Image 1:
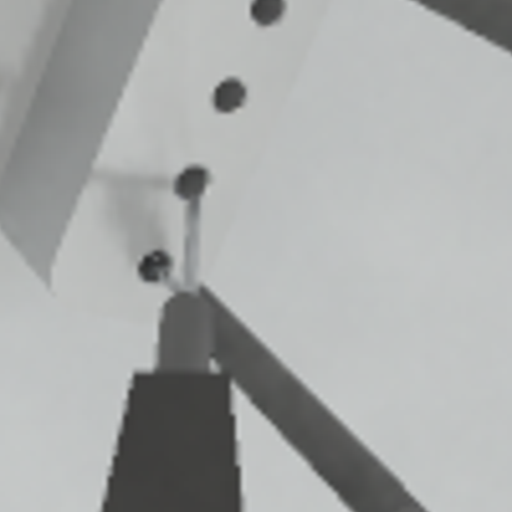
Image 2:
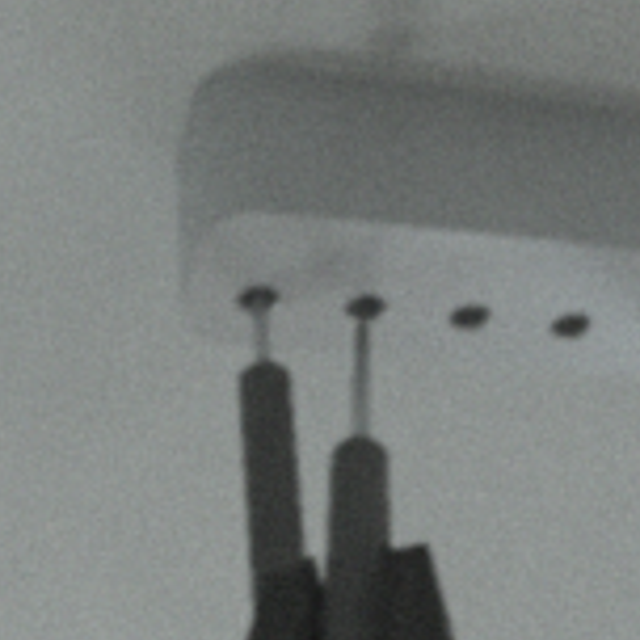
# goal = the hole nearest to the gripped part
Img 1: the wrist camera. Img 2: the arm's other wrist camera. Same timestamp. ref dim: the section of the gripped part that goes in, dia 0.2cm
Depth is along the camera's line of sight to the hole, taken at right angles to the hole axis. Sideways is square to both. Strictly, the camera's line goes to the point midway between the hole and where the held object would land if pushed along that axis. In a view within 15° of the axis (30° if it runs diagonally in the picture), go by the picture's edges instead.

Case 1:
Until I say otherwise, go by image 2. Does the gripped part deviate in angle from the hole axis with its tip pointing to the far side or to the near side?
far side

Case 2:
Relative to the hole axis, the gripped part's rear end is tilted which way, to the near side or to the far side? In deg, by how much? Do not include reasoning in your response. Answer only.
near side, 27.7°

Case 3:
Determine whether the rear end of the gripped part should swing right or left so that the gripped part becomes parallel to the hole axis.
right

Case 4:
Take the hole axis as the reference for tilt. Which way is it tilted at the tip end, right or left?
right

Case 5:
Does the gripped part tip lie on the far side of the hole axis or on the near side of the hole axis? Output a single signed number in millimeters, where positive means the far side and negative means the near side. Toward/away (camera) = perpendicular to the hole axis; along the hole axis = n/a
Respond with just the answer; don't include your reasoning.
-0.2
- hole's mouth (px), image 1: (193, 183)
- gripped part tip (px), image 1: (196, 192)
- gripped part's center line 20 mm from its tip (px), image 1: (191, 260)
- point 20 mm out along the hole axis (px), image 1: (260, 244)
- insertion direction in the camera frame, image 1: [-0.39, -0.48, 0.79]
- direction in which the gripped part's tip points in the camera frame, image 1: [0.09, -0.52, 0.85]
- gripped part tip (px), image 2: (362, 320)
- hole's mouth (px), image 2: (366, 310)
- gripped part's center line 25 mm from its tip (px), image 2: (360, 420)
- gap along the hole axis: 1.7 mm
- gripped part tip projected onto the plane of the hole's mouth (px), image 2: (361, 309)
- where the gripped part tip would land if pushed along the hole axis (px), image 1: (190, 188)
